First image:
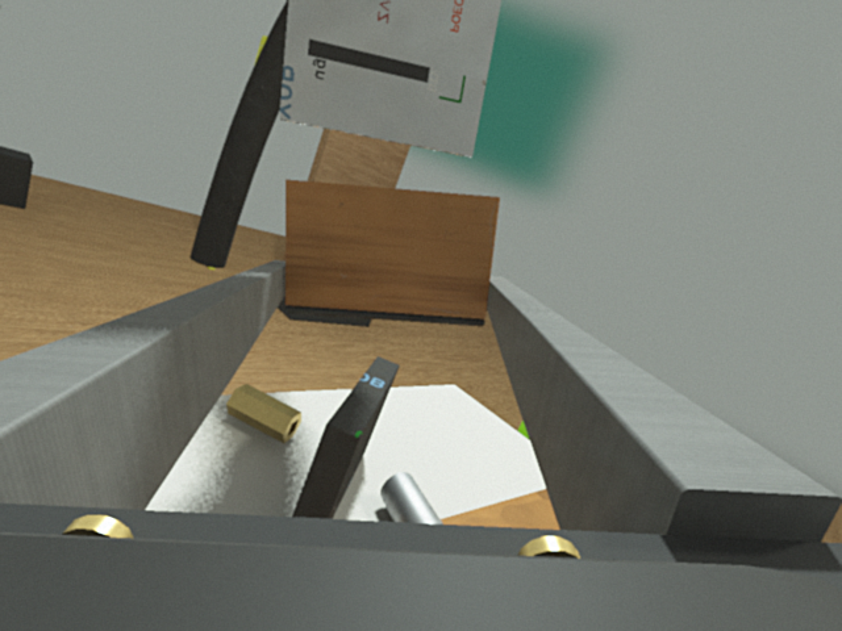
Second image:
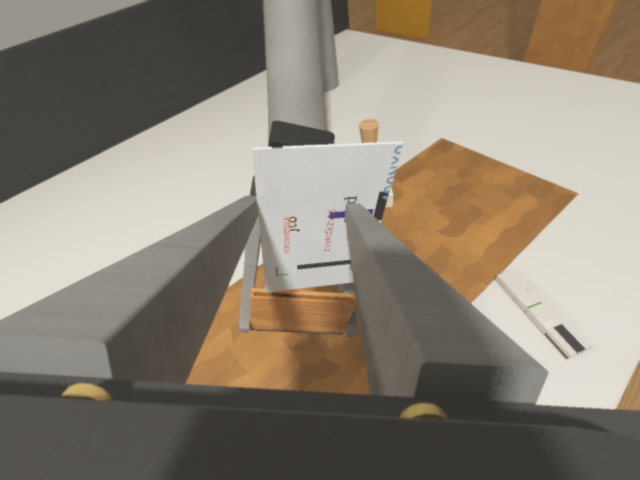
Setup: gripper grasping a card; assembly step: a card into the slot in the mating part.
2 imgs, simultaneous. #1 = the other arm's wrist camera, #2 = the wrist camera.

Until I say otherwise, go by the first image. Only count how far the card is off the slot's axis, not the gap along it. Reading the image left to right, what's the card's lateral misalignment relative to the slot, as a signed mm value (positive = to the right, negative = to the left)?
-4.7 mm
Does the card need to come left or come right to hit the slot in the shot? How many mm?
Right, 4.7 mm
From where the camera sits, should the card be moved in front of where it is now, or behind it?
in front
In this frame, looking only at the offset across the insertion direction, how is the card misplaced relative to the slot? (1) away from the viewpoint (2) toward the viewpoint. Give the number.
1
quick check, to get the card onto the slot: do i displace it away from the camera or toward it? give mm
toward the camera, 1.9 mm
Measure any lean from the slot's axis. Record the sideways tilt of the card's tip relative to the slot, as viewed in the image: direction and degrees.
Left, 5.0°
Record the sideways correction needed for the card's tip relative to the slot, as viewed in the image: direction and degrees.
Right, 5.0°
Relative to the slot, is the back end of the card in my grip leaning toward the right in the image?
Yes
